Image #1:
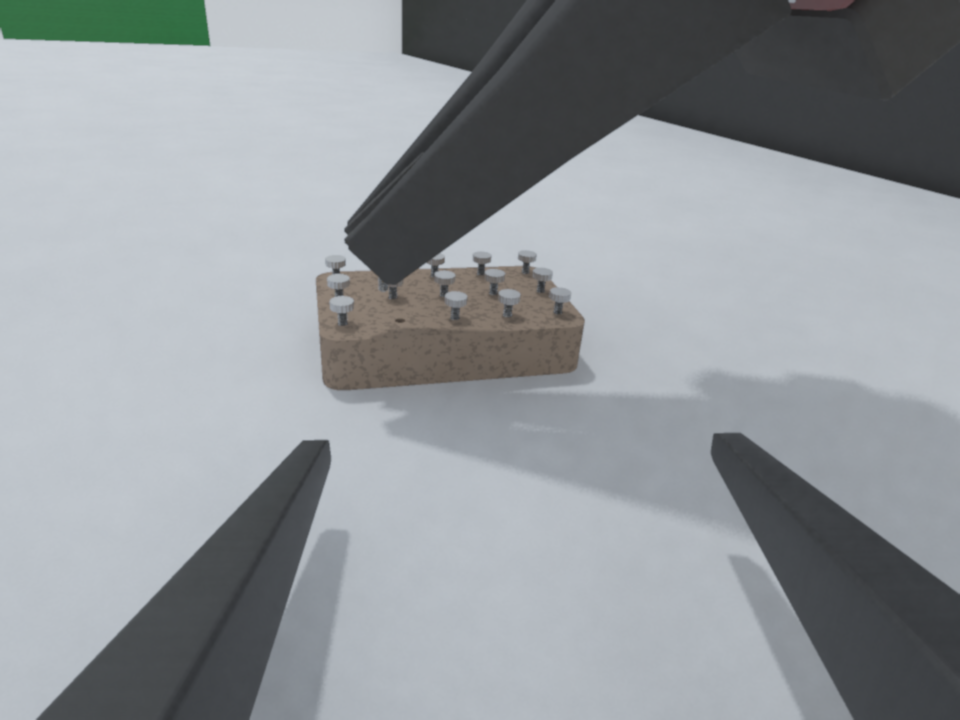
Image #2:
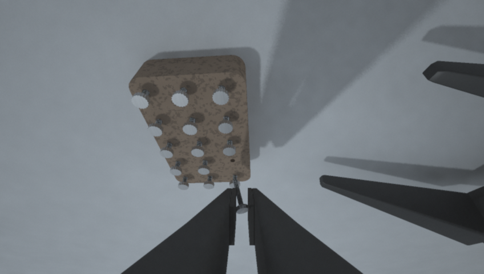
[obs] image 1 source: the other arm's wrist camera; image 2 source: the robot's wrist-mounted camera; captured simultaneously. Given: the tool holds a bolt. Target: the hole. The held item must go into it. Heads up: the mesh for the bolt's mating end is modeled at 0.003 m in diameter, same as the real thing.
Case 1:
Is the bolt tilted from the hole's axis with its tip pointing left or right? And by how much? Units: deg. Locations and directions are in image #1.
Unclear from this view: probably between 18° left and 10° right. A closer look or another angle would help.

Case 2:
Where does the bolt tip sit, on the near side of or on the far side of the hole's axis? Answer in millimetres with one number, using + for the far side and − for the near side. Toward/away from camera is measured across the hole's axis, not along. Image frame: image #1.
-2.1

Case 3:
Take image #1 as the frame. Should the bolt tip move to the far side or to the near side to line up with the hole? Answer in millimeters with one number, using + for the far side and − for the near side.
2.1

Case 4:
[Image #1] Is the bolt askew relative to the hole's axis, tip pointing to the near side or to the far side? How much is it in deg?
Hard to tell from this view: somewhere between 4° to the far side and 32° to the far side. I'd look again from closer, or from another side.

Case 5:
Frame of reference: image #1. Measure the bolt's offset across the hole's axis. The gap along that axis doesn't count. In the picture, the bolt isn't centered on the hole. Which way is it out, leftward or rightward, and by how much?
Leftward, 5.2 mm

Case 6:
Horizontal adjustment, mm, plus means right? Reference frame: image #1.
5.2 mm
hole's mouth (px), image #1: (400, 320)
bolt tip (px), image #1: (383, 289)
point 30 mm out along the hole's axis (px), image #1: (400, 228)
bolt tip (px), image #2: (235, 180)
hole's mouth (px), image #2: (232, 160)
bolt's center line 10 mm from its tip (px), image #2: (238, 195)
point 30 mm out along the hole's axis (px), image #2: (230, 204)
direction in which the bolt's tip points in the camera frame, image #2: [-0.23, -0.70, 0.68]
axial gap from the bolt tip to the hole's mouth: 11.6 mm
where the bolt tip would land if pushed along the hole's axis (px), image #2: (235, 165)
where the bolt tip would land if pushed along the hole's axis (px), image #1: (383, 323)

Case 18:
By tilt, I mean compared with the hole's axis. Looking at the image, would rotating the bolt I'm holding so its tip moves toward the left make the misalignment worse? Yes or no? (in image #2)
Yes
